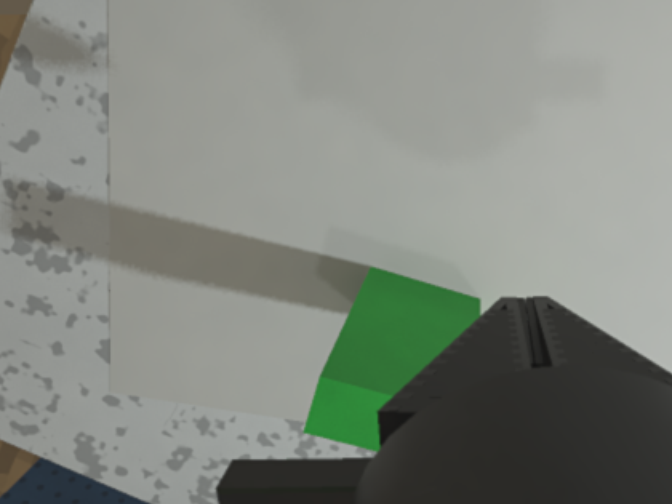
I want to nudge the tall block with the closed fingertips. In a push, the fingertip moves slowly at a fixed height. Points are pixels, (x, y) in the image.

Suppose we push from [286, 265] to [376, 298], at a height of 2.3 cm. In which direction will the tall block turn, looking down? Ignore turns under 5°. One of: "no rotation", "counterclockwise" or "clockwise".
clockwise
